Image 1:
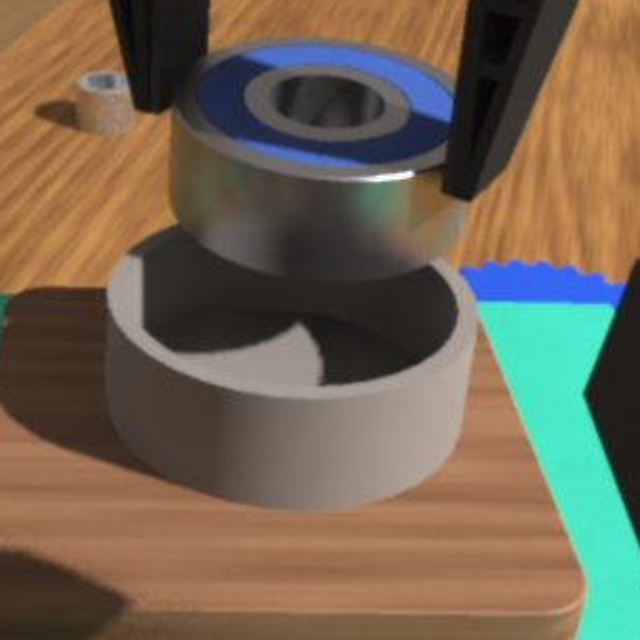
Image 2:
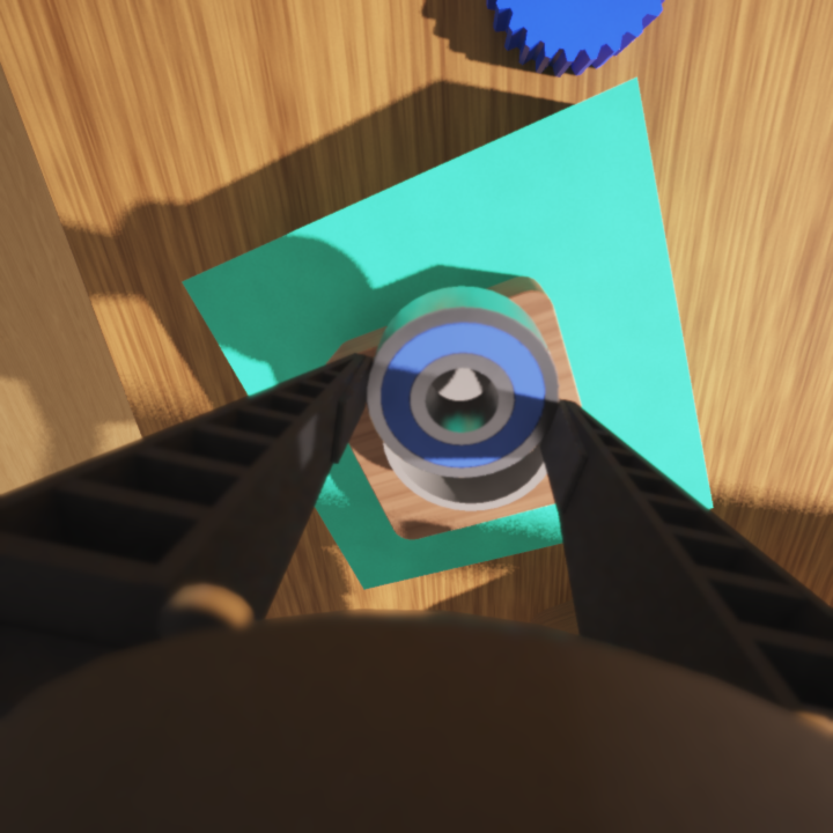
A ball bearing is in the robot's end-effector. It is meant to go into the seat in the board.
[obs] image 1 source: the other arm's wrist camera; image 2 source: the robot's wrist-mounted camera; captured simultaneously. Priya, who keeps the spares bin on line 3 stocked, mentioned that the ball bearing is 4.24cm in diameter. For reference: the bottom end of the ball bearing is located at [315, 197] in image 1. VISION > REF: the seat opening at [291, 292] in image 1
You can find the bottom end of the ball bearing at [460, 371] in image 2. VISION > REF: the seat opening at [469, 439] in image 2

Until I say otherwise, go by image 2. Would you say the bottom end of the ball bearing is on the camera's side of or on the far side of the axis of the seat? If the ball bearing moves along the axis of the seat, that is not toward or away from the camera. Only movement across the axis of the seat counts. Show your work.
Image 2: leading end at [460, 371], seat at [469, 439]
Image 1: leading end at [315, 197], seat at [291, 292]
Let g be the gap along the axis, d the offset away from image 2's camera, and s the offset to the right in image 2
s ≈ -2.8 mm
In image 2 it looks -16.7 mm out along the axis: 0.48 g + 0.88 d + 0.02 s = -16.7
In image 1 it looks 13.8 mm out along the axis: 0.87 g - 0.49 d - 0.12 s = 13.8
Solving: g = 3.7 mm, d = -20.9 mm
=> camera's side
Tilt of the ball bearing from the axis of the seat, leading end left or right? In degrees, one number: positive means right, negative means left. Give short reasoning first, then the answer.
Leading end at [460, 371]
10 mm back along its center line: [461, 390]
If it were straight, that would be at [459, 387]
The difference has a component of 1.9 px right
At about 4.37 px/mm, that's 1.9 / 4.37 = 0.4 mm
Its tail end leans asin(0.4 / 10) = 2° that way, so its leading end points left
=> -2
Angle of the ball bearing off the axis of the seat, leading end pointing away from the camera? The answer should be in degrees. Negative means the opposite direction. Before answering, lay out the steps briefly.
If it were straight, the ball bearing would be seen about 21° from end-on
It's seen about 25° from end-on
Its tail end leans 25 - 21 = 4° away from the camera, so its leading end points towards the camera
=> -4
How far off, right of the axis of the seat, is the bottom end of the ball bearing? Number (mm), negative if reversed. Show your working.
Leading end at [460, 371], seat at [469, 439]
Gap along the axis ≈ 3.7 mm
Pushed straight in, it lands at [460, 366]
Its miss has a component of 10.7 px left
Scale that way ≈ 3.79 px/mm
Offset = 10.7 / 3.79 = 2.8 mm
=> -2.8
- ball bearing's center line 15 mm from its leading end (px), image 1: [326, 103]
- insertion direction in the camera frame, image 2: [0.08, -0.43, 0.90]
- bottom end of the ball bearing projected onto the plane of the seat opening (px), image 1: [312, 221]
